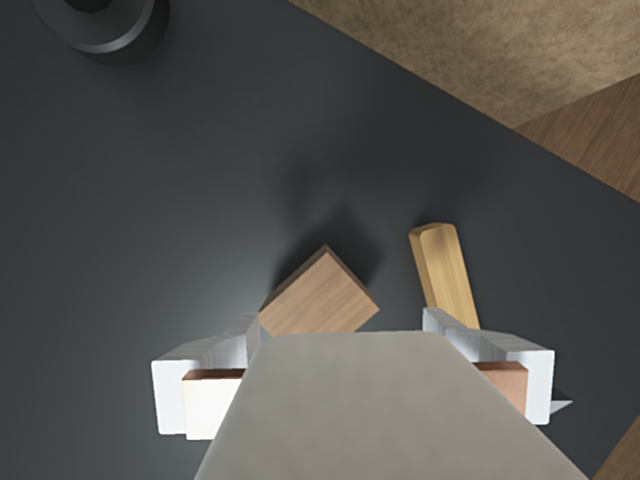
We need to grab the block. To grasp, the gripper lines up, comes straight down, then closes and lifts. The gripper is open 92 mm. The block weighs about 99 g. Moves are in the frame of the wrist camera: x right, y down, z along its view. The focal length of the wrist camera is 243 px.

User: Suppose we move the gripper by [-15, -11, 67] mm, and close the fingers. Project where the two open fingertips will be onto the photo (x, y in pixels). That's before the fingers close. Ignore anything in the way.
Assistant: [262, 288] and [371, 285]

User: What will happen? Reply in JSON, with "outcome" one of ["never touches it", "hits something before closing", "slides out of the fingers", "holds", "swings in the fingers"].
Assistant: {"outcome": "holds"}

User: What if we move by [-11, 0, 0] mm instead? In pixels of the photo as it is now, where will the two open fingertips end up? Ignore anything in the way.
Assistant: [240, 331] and [403, 326]

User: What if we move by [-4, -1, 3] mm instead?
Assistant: [254, 328] and [414, 324]

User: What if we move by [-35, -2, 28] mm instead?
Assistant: [219, 313] and [354, 309]

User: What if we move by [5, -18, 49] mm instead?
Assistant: [281, 283] and [402, 280]

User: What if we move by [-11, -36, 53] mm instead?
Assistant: [262, 259] and [379, 256]

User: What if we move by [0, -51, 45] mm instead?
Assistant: [274, 241] and [397, 237]

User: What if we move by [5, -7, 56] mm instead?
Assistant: [282, 295] and [398, 292]
